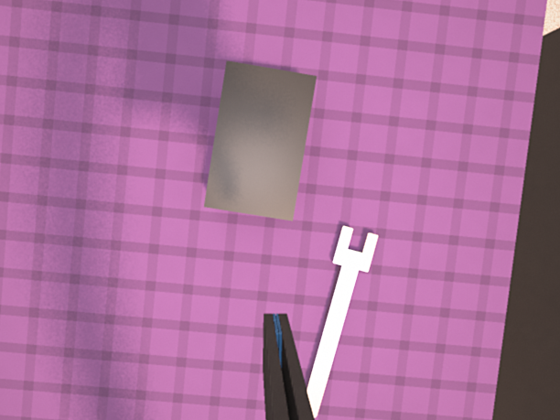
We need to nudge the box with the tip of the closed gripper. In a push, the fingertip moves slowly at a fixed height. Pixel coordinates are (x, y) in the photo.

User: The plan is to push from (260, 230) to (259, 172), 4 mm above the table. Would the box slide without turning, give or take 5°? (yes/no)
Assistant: yes

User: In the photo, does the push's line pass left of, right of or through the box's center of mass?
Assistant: Through it

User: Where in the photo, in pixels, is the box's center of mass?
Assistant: (259, 145)

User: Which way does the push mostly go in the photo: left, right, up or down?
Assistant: up
